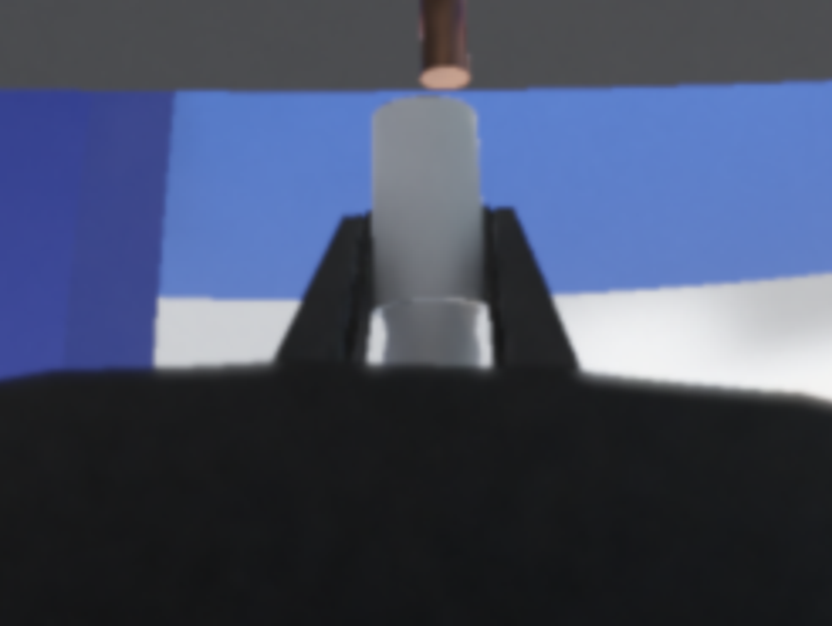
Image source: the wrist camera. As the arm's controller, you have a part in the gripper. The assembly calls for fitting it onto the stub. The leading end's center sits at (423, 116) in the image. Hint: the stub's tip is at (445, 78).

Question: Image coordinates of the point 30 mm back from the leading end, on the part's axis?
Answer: (432, 358)

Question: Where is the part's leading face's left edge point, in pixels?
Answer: (371, 118)

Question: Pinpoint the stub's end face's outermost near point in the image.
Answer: (445, 67)

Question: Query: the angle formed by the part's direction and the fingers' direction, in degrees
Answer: 43°

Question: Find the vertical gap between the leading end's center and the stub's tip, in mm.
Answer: 5.7 mm

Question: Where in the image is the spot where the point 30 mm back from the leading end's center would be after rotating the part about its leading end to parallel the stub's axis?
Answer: (432, 358)

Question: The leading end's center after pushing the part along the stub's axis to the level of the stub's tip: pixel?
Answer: (422, 74)

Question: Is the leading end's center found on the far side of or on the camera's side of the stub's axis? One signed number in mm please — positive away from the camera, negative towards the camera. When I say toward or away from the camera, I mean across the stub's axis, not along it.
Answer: -1.3

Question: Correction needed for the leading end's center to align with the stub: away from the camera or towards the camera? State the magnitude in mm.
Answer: Away, 1.3 mm
